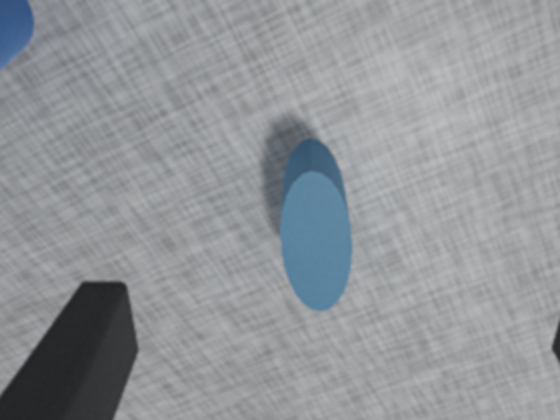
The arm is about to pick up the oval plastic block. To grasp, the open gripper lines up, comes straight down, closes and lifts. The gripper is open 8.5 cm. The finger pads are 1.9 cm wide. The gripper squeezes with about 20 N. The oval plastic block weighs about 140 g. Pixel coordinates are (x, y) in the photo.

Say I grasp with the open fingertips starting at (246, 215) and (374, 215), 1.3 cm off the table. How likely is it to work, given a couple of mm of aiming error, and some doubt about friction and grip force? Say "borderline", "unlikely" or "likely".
likely
